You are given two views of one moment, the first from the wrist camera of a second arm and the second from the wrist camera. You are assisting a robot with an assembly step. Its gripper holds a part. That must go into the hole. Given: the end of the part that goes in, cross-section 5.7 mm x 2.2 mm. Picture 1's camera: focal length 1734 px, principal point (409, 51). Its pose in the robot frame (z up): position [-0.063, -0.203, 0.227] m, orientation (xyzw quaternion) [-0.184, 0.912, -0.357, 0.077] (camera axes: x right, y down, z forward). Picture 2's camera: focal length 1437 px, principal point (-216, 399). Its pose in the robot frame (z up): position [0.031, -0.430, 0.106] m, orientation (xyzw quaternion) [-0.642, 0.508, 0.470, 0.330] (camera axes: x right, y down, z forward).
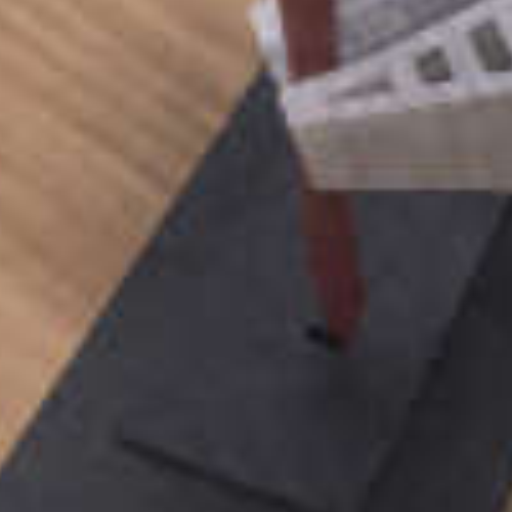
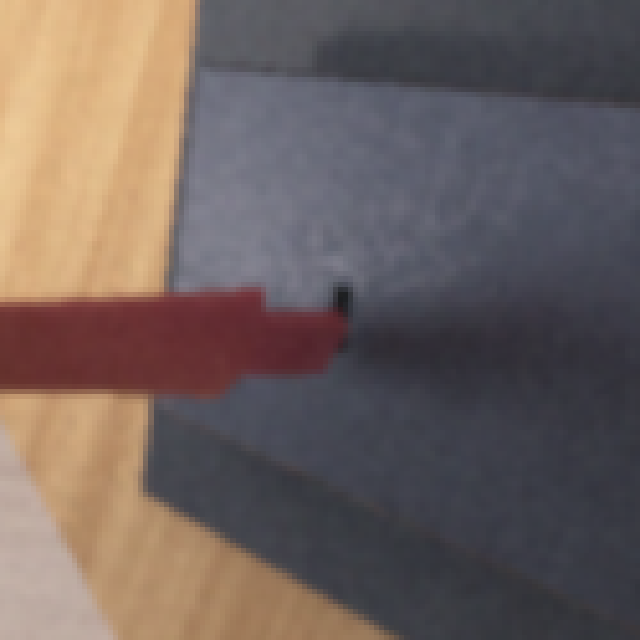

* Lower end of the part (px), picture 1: (340, 328)
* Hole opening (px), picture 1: (325, 337)
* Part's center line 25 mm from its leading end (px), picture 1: (329, 223)
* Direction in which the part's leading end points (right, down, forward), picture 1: [0.03, 0.69, 0.73]
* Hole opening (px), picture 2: (339, 318)
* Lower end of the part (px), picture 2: (330, 342)
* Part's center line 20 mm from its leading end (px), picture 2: (142, 345)
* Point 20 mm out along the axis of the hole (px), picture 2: (152, 326)
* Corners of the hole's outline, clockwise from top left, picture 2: (334, 283), (353, 288), (343, 353), (324, 347)
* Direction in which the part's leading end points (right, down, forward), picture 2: [0.94, -0.03, 0.35]
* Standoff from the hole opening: 2 mm
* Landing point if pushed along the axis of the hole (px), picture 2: (345, 341)
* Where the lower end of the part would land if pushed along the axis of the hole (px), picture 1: (341, 335)
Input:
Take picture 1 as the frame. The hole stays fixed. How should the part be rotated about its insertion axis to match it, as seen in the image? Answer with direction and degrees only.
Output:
counterclockwise 24 degrees
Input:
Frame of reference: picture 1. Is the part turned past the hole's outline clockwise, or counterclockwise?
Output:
clockwise
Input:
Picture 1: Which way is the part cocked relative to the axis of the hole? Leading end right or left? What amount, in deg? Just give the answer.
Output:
1° right
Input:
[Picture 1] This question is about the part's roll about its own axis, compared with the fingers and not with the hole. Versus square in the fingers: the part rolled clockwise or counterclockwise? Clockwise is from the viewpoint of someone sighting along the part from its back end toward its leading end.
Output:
Counterclockwise
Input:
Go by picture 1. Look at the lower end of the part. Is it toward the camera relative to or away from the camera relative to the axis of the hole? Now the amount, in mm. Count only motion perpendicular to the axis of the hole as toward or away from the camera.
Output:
0 mm
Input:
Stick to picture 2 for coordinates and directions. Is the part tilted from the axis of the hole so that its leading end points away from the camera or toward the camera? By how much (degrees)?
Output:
0°
